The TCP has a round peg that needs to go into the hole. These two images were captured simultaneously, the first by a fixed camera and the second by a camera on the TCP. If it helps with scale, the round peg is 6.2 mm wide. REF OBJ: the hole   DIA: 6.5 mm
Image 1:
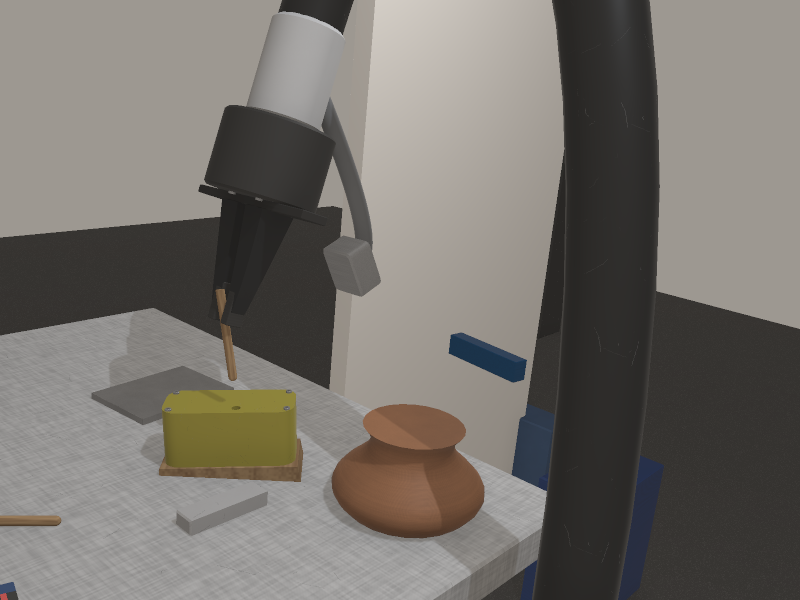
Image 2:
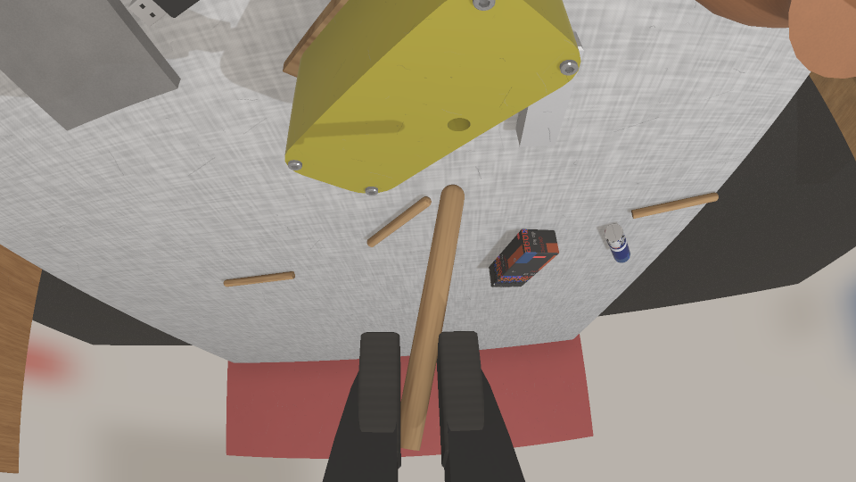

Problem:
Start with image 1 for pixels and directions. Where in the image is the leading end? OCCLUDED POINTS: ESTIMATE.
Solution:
[233, 381]

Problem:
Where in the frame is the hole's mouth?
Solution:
[236, 407]

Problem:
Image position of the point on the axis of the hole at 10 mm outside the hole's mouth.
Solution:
[235, 394]

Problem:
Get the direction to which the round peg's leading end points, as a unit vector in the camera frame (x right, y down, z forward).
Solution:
[0.11, 0.98, 0.14]

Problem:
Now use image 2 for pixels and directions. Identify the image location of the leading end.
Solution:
[454, 186]

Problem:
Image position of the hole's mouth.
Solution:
[458, 124]

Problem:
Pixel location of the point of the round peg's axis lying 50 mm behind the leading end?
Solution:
[419, 379]

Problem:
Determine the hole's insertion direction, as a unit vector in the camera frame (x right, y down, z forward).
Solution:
[-0.01, -0.93, 0.36]

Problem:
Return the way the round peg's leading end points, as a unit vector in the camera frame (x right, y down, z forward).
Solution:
[0.19, -0.91, 0.36]

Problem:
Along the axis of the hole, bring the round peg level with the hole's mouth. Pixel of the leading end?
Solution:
[450, 124]

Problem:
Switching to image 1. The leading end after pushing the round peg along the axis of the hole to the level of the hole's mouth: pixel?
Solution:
[234, 406]

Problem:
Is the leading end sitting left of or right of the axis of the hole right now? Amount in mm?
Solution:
Left, 1.1 mm

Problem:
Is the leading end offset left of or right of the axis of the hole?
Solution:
Left

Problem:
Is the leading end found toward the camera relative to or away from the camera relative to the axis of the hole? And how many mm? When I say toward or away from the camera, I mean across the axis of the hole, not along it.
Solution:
Away, 2.1 mm

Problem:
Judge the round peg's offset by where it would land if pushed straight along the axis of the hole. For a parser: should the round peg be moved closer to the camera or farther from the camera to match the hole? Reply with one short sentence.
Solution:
It should be moved closer to the camera.

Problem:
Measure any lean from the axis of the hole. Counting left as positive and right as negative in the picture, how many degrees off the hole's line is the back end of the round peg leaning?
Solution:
6°

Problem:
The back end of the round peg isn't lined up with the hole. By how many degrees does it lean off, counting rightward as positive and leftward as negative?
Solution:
-6°

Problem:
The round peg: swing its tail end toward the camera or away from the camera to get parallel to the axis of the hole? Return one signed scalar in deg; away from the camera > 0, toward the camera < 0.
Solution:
-10

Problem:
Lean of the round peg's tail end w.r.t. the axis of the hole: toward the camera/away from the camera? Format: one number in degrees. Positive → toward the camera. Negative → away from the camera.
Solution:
-10

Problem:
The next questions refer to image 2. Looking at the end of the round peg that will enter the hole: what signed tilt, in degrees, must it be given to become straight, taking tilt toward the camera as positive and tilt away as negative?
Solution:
2°

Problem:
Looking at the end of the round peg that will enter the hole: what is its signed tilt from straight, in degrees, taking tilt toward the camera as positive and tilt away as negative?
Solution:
-2°
